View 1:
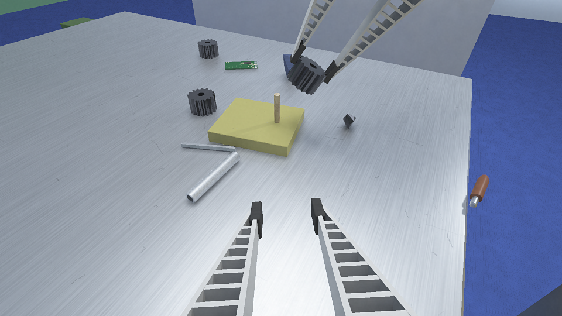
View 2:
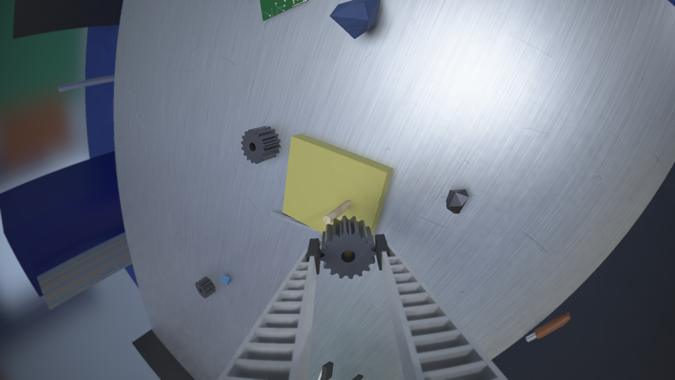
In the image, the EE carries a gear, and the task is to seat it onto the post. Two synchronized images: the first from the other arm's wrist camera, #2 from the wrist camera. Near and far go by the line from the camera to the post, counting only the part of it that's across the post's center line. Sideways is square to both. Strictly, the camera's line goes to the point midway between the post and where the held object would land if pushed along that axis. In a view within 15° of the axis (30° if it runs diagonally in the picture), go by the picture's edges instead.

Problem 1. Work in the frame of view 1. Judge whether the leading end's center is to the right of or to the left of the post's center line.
right

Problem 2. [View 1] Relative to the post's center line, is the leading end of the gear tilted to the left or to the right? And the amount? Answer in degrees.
30° left

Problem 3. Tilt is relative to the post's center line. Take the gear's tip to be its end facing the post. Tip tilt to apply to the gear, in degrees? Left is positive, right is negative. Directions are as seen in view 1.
-30°

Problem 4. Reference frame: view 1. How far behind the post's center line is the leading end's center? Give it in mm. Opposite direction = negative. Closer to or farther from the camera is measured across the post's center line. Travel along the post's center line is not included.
-2.1

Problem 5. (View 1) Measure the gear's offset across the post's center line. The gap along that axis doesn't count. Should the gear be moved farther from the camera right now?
Yes
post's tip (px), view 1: (277, 94)
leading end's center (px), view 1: (300, 84)
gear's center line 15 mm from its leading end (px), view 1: (309, 71)
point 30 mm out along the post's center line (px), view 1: (277, 66)
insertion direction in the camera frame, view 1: [-0.01, 0.75, 0.66]
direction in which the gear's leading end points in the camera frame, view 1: [-0.51, 0.64, 0.57]
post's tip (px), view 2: (326, 220)
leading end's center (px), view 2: (347, 238)
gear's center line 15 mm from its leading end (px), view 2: (347, 250)
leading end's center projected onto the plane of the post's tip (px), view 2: (356, 229)
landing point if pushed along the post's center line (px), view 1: (299, 96)

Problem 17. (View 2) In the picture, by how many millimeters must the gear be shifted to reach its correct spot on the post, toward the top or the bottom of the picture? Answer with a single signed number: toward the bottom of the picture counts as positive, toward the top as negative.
-18.1 mm

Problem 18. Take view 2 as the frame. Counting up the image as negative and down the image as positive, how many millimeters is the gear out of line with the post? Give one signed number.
+18.1 mm
